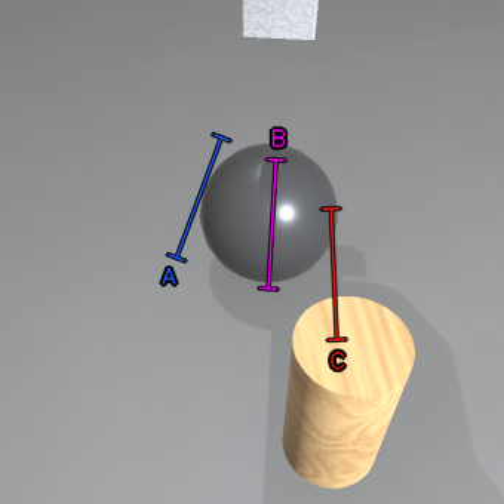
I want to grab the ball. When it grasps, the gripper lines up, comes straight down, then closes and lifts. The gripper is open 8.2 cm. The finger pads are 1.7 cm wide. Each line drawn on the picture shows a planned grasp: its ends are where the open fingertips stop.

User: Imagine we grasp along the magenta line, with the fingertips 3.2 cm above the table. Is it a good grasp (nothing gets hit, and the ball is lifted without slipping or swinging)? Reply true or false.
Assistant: true
